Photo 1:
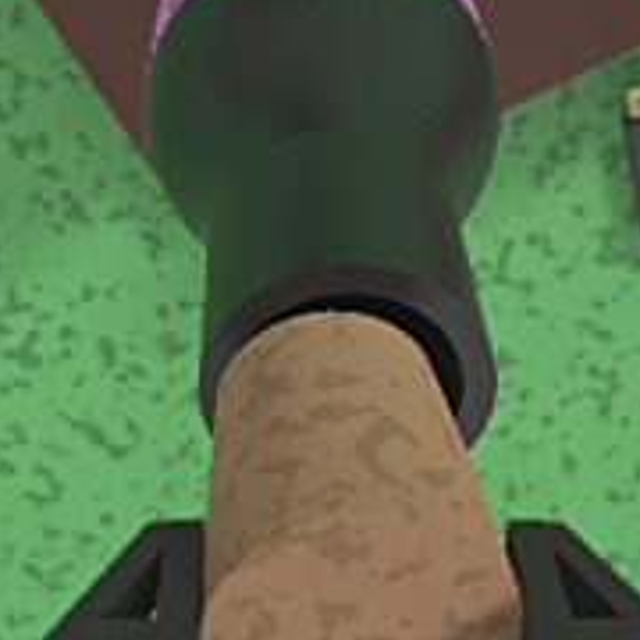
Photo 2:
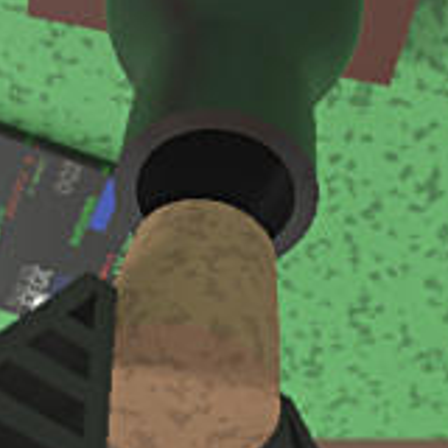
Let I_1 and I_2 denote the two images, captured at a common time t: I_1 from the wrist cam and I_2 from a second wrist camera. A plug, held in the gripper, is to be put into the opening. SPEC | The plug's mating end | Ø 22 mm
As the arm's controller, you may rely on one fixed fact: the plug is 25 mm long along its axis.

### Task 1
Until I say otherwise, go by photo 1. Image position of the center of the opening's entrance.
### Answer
(347, 390)
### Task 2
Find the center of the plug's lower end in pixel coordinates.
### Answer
(326, 403)
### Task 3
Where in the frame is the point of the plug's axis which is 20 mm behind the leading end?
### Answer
(354, 582)
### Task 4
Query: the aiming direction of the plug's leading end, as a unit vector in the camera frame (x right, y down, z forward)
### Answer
[-0.07, -0.40, 0.91]
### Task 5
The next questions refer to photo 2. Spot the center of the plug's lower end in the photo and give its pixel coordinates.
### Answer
(203, 258)
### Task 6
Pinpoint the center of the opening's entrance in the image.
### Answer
(215, 195)
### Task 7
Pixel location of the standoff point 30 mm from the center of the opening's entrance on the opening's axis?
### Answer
(199, 359)
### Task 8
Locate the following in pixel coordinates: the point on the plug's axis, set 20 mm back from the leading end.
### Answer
(184, 367)
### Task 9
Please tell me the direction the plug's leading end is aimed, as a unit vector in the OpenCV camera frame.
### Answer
[0.12, -0.47, 0.87]
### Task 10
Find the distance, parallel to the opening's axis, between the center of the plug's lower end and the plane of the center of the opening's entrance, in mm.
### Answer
7 mm
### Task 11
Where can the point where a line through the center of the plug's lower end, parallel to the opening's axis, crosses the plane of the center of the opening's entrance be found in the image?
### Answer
(207, 223)
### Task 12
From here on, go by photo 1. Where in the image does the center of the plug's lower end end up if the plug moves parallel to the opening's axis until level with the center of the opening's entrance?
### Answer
(323, 350)
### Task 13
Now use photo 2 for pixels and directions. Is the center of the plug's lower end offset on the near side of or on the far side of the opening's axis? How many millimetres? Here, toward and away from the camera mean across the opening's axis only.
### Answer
Far side, 5 mm
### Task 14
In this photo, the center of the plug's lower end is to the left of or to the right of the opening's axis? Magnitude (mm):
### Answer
Left, 1 mm
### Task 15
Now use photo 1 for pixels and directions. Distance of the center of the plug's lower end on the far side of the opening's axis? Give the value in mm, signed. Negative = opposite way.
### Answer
-5
